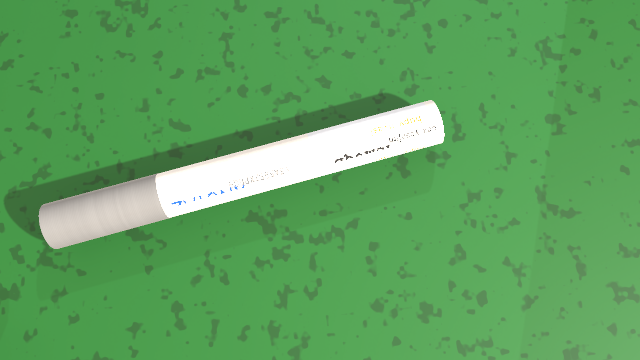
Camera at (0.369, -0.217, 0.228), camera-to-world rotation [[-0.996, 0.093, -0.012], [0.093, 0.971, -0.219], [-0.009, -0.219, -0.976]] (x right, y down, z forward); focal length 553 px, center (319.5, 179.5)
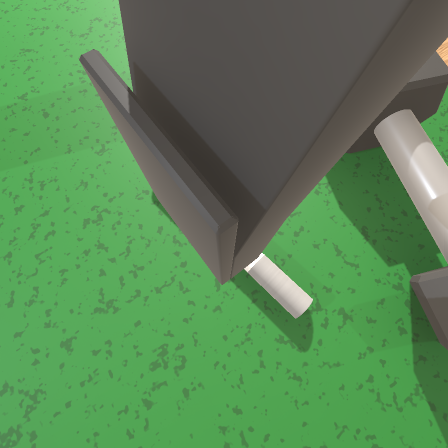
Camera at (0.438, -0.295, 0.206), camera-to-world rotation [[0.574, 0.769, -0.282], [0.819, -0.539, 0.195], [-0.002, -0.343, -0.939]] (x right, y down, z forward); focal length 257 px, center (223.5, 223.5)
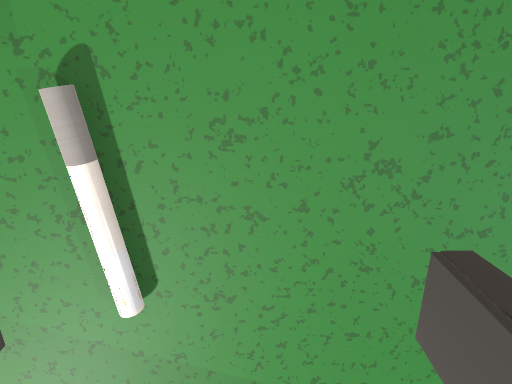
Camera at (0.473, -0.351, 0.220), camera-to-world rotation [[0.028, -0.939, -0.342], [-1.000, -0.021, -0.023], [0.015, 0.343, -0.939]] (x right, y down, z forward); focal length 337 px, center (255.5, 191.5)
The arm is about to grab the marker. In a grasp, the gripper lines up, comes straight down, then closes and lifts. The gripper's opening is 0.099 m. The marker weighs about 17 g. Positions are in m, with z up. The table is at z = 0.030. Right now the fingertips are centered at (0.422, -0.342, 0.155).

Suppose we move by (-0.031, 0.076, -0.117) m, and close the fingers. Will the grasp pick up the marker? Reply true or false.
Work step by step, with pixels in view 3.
Open fingertips: (16, 214) and (187, 211)
Their height above the table: 0.008 m
Way in: clear.
The fingers overlap it by 0.008 m from their tips.
Width at the pads: 0.018 m
Once gripped, the pads press on it about 5° from head-on.
Weight: about 17 g
Center of mass: (98, 211), 0.001 m horizontally from the middle of where it's gripped
The pads can hold that.
Answer: true
